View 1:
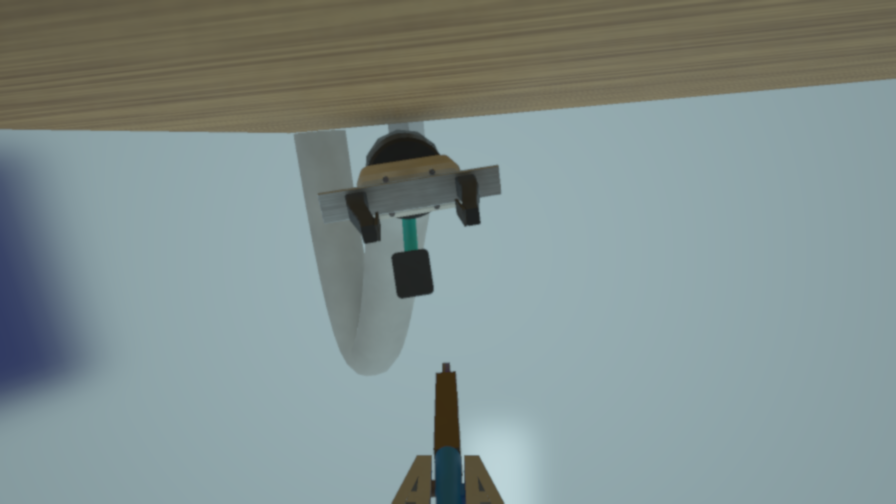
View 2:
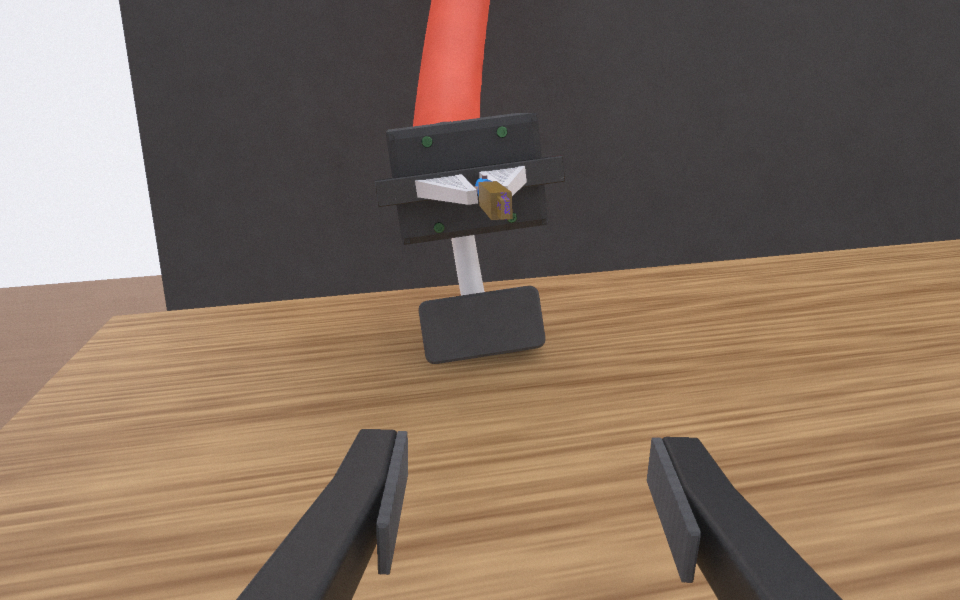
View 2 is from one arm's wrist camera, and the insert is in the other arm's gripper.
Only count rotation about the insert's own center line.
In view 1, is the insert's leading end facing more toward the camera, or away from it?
Away

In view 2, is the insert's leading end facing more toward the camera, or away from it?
Toward
